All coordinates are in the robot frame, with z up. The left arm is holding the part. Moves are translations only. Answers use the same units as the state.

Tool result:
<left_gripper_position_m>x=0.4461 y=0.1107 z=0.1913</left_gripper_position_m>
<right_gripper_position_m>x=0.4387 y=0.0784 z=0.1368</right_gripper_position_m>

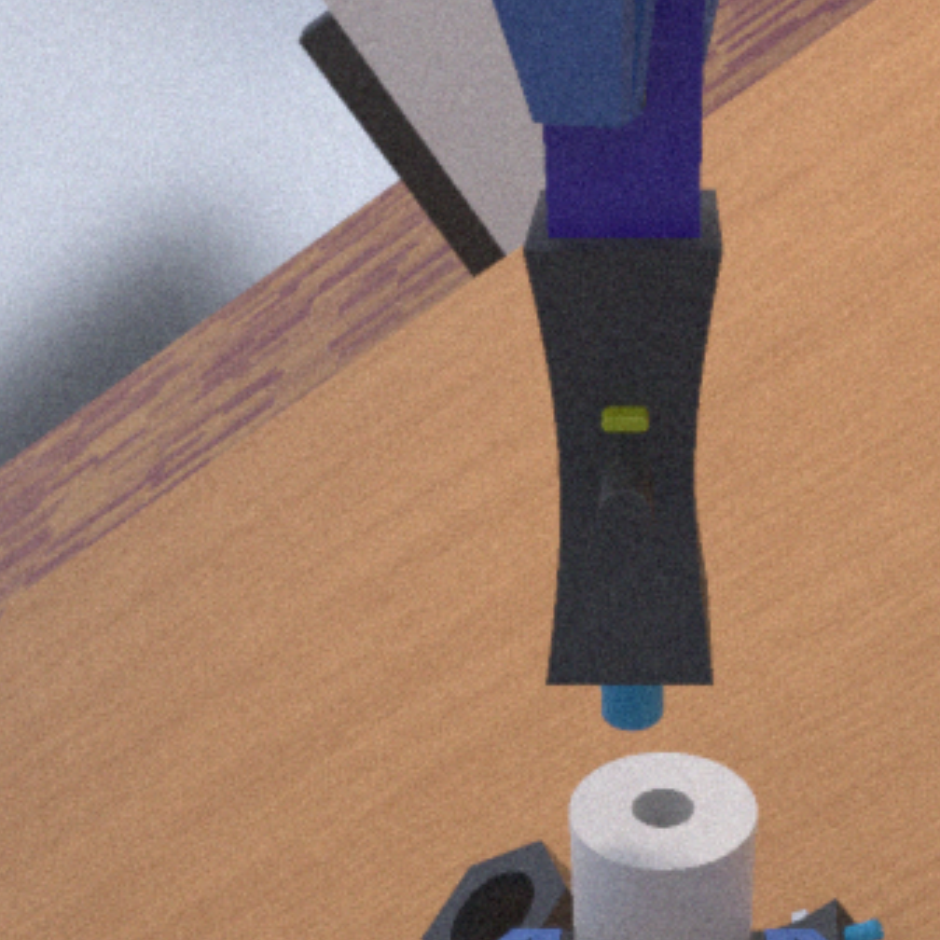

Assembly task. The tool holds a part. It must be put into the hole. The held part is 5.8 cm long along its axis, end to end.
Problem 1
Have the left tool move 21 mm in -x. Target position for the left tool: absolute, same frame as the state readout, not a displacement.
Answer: x=0.4251 y=0.1107 z=0.1913
